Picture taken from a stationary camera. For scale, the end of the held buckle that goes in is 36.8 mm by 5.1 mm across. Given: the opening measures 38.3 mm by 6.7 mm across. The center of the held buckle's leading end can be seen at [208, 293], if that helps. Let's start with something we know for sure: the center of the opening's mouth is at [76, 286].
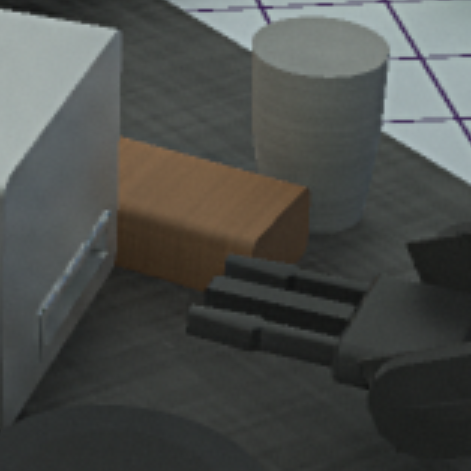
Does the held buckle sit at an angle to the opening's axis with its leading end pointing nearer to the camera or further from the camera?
nearer
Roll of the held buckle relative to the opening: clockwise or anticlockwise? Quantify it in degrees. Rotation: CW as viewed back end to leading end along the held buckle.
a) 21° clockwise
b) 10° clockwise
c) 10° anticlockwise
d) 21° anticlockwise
b
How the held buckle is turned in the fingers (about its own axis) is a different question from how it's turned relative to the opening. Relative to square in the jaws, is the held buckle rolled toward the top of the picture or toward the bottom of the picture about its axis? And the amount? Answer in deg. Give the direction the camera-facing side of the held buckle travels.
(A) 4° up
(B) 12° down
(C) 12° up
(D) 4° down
C
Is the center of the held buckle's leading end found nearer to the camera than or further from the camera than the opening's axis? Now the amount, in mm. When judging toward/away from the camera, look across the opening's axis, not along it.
Hard to tell from this view: probably between 7.0 mm nearer and 3.0 mm further. I'd look again from closer, or from another side.
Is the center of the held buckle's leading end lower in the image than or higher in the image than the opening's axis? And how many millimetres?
4.2 mm higher
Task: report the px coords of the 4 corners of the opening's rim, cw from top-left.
[107, 226], [106, 255], [45, 348], [45, 319]
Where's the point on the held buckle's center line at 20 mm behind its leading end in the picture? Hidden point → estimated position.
[312, 316]
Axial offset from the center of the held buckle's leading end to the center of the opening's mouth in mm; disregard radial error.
26.1 mm
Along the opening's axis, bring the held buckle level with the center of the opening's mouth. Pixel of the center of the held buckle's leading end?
[78, 265]
